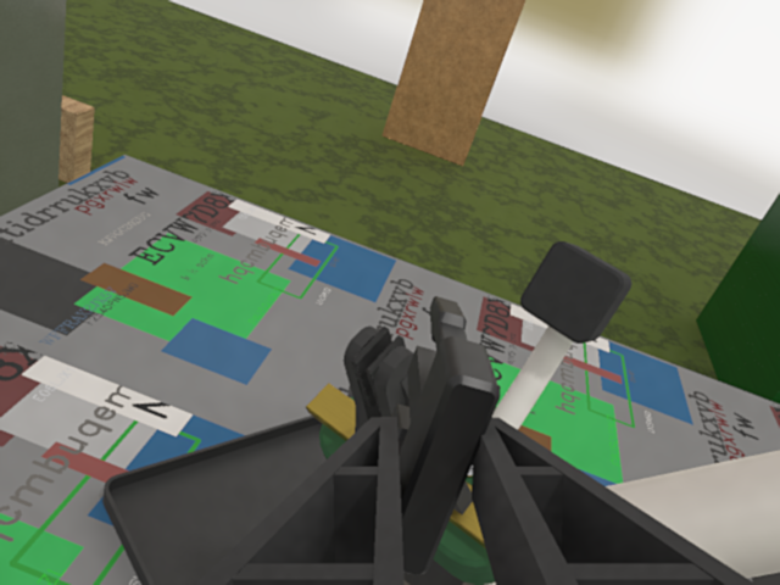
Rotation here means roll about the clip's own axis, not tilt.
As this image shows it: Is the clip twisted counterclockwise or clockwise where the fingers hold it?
Clockwise

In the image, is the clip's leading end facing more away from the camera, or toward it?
Away

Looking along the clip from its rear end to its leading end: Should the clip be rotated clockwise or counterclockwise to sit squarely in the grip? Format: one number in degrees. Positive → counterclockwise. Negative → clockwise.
17

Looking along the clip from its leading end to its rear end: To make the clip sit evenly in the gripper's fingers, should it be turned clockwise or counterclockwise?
Clockwise
